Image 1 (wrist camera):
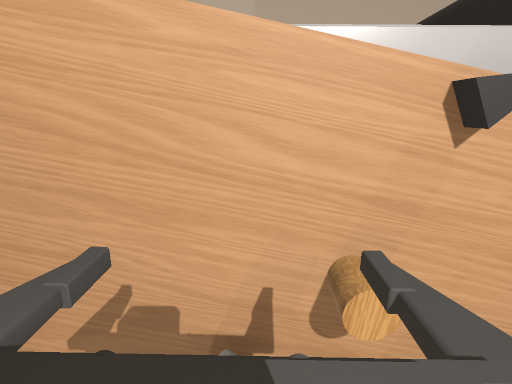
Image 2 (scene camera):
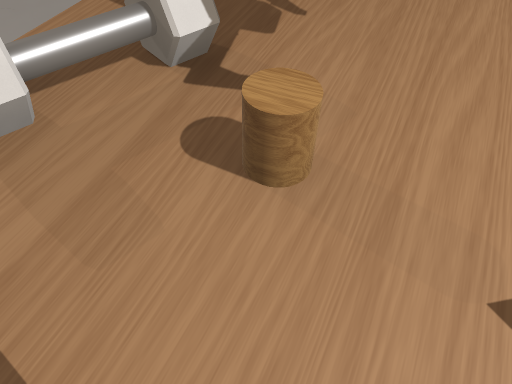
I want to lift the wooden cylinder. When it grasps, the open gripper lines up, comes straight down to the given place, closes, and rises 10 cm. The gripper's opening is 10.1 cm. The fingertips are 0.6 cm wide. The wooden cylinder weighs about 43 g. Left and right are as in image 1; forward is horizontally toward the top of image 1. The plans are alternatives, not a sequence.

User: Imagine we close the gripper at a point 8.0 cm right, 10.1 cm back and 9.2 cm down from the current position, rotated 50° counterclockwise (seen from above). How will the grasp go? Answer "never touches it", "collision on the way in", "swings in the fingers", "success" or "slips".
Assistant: success

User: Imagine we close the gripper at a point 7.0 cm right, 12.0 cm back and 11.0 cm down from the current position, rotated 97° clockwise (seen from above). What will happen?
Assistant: A finger hits the wooden cylinder on the way in.

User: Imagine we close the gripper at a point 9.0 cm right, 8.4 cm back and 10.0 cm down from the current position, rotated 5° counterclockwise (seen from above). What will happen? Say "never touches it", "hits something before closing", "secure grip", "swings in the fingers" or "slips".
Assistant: secure grip
